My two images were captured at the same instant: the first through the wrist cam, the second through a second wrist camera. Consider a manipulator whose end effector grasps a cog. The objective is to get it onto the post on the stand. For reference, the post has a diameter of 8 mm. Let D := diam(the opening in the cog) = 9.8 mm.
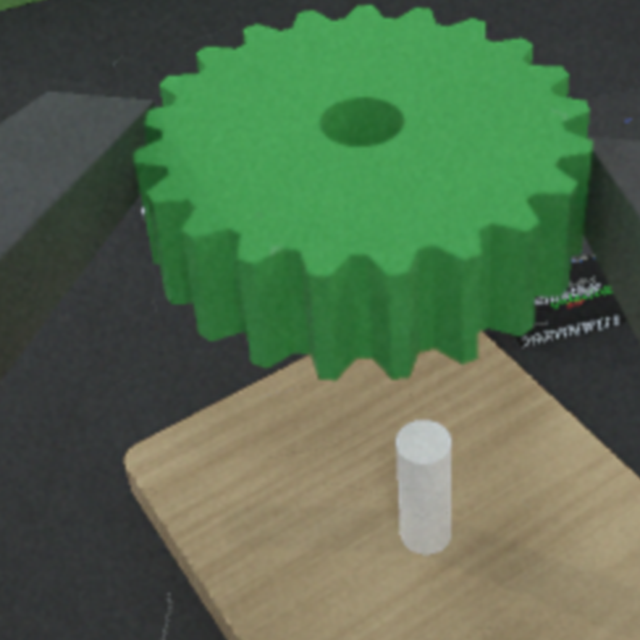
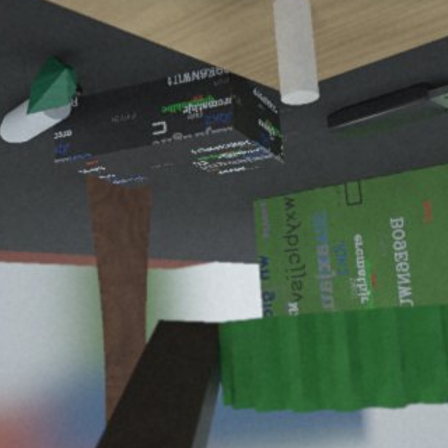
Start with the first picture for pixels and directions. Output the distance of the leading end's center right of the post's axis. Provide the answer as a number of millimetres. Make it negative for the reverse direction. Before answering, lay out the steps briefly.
Leading end at (366, 221), post at (423, 441)
Gap along the axis ≈ 45.8 mm
Pushed straight on, it lands at (381, 462)
Its miss has a component of 43.2 px left
Scale that way ≈ 6.87 px/mm
Offset = 43.2 / 6.87 = 6.3 mm
So: -6.3
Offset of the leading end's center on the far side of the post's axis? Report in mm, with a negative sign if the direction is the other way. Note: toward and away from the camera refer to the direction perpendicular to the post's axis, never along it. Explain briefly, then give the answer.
The first picture: leading end at (366, 221), post at (423, 441)
The second picture: leading end at (353, 312), post at (300, 97)
Let g be the gap along the axis, d the offset away from the first picture's camera, and s the offset to the right in the first picture
s ≈ -6.3 mm
In the first picture it looks 26.2 mm out along the axis: 0.64 g + 0.77 d + 0.02 s = 26.2
In the second picture it looks 41.8 mm out along the axis: 0.94 g + 0.34 d = 41.8
Solving: g = 45.9 mm, d = -4.0 mm
So: -4.0
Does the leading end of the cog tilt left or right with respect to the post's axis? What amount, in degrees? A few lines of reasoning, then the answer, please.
Leading end at (366, 221)
10 mm back along its center line: (363, 156)
If it were straight, that would be at (362, 157)
The difference has a component of 0.9 px right
At about 8.54 px/mm, that's 0.9 / 8.54 = 0.1 mm
Its back end leans asin(0.1 / 10) = 1° that way, so its leading end points left
So: left, 1°
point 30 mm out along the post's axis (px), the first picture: (419, 293)
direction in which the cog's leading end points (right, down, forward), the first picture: [0.04, 0.80, 0.61]
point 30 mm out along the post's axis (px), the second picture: (313, 236)
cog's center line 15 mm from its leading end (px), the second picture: (360, 393)
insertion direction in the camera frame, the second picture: [-0.08, -0.98, 0.20]
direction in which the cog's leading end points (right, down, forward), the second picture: [-0.07, -0.98, 0.20]
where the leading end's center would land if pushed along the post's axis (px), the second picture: (329, 88)
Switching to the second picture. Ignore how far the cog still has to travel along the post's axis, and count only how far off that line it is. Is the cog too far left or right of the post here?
right
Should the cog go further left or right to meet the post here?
left
